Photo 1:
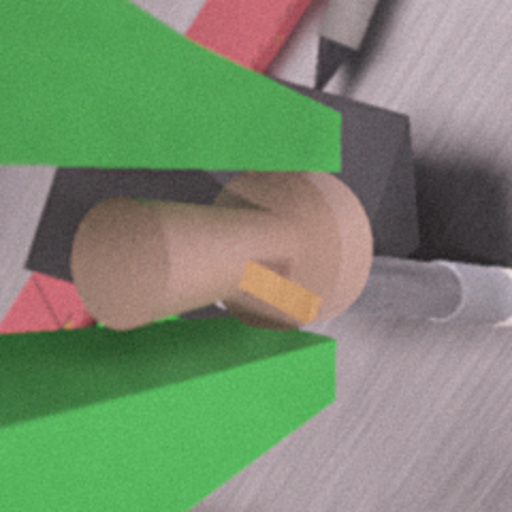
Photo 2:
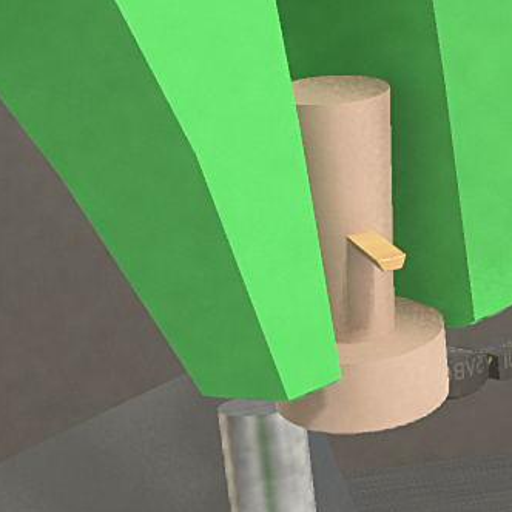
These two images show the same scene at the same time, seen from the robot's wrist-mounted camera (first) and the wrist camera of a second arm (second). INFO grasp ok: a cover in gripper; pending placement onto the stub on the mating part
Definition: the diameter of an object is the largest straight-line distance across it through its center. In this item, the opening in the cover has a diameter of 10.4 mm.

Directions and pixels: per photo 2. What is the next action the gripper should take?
Tilt the cover's tail end 11° to the far side, pivoting on its leading end. Move the cover 11.5 mm left and 8.3 mm to the far side. Then push it straight on.
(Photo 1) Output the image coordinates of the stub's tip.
(230, 273)
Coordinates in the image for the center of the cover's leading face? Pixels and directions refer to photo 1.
(303, 244)
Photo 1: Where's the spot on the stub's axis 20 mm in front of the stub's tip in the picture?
(120, 263)
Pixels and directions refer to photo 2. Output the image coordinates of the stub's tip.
(260, 404)
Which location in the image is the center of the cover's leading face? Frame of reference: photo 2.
(363, 396)
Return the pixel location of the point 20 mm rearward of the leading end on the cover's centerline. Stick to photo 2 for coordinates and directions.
(344, 227)
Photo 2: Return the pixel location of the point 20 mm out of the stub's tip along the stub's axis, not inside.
(240, 234)
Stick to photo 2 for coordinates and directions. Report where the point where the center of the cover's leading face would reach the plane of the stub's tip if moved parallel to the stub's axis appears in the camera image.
(364, 411)
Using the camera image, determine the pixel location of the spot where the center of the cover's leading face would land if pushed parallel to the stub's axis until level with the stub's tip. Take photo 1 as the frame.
(312, 245)
